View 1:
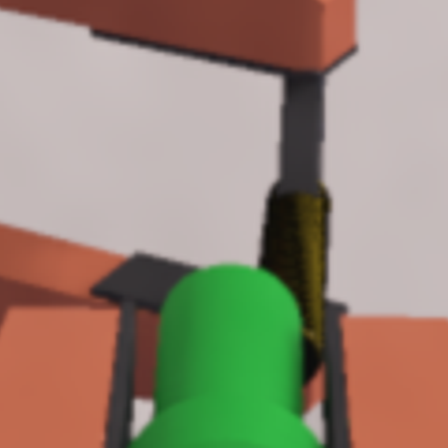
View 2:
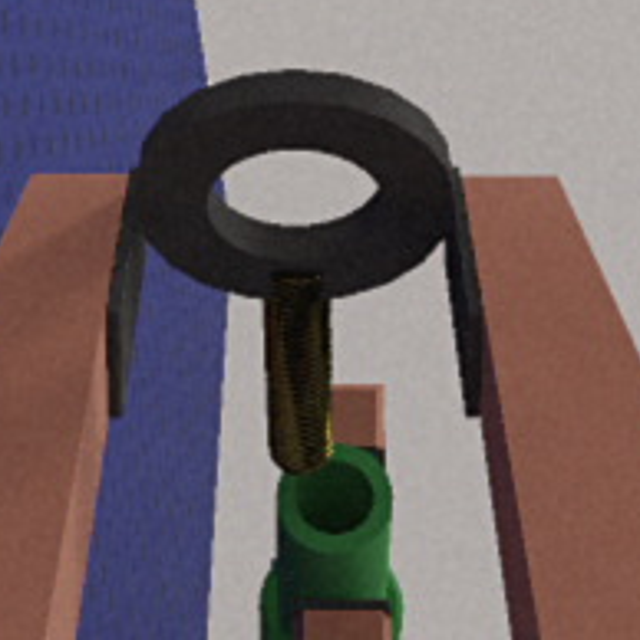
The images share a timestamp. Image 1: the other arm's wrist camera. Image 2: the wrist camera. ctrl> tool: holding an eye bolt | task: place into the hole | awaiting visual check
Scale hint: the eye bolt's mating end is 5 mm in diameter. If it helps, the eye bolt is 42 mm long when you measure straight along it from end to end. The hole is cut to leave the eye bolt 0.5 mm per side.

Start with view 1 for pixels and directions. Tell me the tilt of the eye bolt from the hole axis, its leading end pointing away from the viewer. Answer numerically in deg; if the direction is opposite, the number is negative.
-1

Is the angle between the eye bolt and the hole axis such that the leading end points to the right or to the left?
left

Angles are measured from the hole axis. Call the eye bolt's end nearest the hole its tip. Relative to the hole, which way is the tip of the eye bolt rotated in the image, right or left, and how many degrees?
Left, 3 degrees

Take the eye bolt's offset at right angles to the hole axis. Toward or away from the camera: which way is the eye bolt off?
Away from the camera

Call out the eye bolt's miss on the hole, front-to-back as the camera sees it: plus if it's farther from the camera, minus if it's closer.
+2.7 mm

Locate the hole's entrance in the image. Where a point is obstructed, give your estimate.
(230, 327)

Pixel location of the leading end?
(284, 359)

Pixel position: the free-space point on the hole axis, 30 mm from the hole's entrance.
(234, 137)

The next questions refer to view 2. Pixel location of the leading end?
(299, 448)

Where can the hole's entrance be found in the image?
(334, 496)

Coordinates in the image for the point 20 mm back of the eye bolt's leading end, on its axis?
(297, 291)

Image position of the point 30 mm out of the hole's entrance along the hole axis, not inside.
(342, 275)

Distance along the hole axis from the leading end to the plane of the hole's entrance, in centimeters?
0.08 cm

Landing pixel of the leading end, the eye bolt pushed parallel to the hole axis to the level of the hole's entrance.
(299, 453)

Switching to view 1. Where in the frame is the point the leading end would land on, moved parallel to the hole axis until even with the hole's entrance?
(284, 365)

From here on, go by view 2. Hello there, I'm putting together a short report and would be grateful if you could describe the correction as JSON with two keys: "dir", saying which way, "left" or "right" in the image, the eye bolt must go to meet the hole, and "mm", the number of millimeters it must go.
{"dir": "right", "mm": 2.7}

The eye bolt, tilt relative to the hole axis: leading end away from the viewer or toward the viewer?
toward

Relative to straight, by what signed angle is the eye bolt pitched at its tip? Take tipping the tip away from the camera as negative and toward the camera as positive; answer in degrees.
+3°
